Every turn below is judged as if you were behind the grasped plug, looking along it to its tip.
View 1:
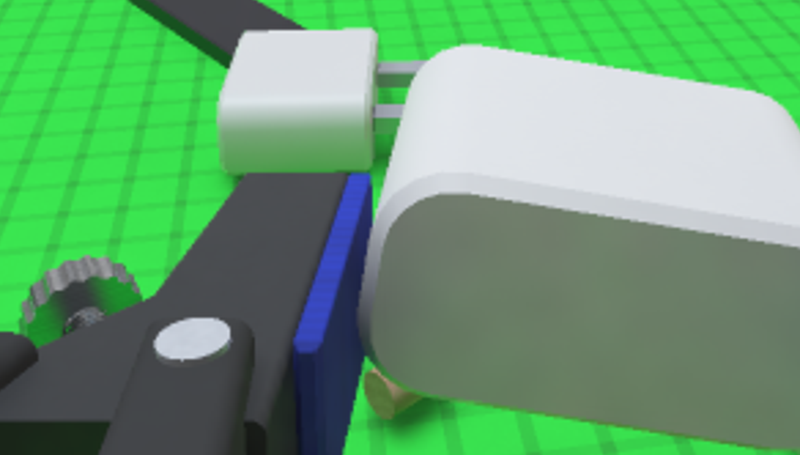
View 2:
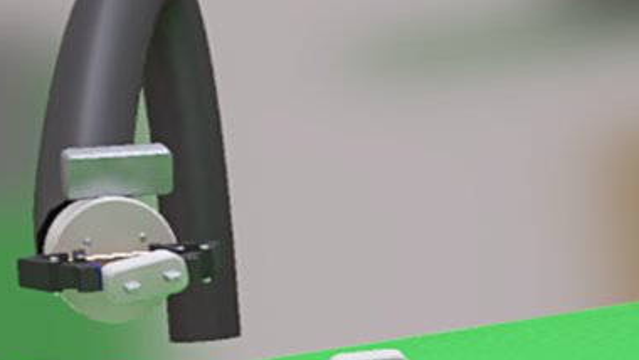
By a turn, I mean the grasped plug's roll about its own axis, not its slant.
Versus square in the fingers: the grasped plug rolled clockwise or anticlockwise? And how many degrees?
Clockwise, 10°
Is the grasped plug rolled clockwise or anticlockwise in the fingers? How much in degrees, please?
Clockwise, 10°
